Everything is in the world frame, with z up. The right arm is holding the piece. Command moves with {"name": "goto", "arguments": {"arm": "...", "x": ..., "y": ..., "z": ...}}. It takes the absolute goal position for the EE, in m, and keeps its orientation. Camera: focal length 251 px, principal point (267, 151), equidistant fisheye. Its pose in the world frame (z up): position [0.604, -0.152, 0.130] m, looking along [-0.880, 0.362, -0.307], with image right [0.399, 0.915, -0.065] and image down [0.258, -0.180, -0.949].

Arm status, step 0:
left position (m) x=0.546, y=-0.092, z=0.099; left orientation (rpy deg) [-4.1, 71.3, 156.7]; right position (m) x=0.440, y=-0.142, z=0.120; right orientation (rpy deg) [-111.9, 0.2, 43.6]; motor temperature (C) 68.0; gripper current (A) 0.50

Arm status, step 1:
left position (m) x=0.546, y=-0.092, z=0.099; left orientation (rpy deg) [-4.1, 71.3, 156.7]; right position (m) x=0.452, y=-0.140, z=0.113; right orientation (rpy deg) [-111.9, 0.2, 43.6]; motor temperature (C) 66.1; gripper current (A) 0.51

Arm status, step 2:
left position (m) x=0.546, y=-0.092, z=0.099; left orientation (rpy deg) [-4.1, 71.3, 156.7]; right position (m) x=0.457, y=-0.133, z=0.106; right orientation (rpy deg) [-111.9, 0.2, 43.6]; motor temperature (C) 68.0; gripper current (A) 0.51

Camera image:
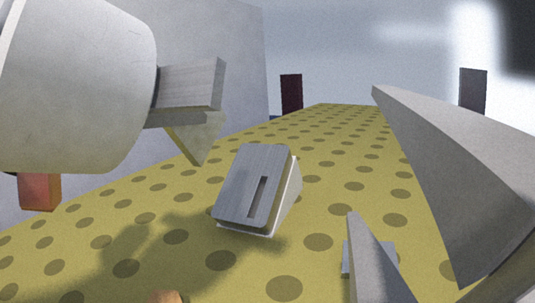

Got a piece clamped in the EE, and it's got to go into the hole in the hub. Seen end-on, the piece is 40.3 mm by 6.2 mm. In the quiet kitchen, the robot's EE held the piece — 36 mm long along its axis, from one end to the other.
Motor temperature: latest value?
68.0 C
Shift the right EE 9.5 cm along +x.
{"name": "goto", "arguments": {"arm": "right", "x": 0.552, "y": -0.133, "z": 0.106}}
